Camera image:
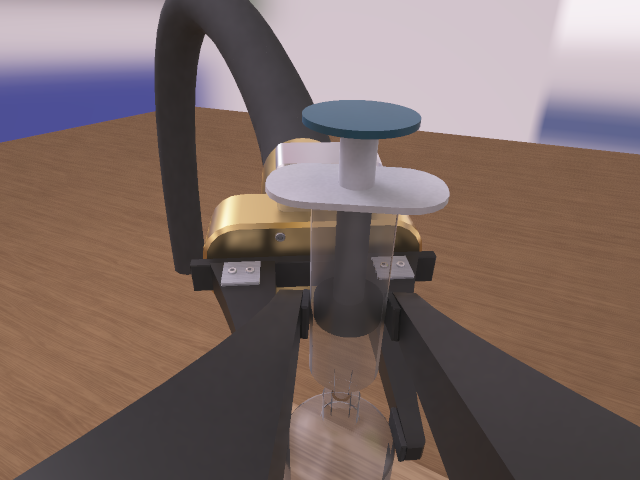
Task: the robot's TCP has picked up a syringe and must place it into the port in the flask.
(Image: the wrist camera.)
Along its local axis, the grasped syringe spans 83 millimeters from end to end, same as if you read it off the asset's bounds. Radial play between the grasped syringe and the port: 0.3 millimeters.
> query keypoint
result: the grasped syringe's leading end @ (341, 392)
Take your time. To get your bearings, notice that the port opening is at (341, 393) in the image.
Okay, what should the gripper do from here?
It's lined up and straight, so guide it straight in.

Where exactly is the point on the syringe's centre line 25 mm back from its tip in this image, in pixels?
(345, 330)

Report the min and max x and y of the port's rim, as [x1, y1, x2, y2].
[331, 385, 351, 401]

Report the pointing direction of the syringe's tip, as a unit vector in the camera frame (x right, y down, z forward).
[-0.02, 0.86, 0.51]

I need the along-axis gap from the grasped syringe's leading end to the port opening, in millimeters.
0.2 mm

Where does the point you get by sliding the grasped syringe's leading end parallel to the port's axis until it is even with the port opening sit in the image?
(341, 393)

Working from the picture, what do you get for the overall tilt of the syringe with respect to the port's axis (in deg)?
0.0°
